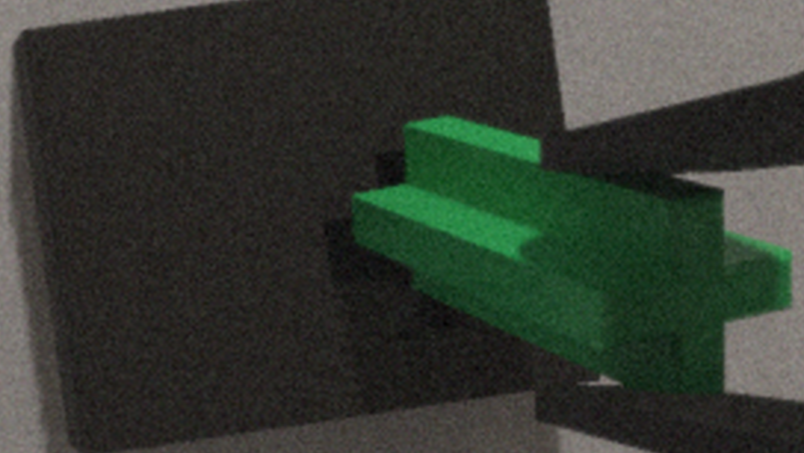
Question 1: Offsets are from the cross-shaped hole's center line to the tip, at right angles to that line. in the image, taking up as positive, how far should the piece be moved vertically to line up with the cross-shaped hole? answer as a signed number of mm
-4.4 mm

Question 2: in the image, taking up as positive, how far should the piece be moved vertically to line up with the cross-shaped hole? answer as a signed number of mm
-4.4 mm

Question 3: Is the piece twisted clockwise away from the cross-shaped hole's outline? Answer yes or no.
No

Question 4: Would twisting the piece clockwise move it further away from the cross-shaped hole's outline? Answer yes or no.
No

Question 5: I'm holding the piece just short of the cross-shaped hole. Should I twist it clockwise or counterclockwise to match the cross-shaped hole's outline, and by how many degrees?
Clockwise, 1.8 degrees.

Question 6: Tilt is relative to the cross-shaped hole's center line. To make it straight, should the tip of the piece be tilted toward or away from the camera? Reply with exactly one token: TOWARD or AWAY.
AWAY

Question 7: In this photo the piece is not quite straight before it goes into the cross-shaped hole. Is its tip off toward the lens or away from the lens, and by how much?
Toward the lens, 10.8°

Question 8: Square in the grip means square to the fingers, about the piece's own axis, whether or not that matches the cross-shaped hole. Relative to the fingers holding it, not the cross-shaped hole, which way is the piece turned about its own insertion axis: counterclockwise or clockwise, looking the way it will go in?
Counterclockwise

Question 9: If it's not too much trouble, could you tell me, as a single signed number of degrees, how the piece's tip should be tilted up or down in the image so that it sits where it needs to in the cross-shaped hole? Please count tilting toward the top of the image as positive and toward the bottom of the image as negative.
-14.2°

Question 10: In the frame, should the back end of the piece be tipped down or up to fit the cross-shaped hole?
up

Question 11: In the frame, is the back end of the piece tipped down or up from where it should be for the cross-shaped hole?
down
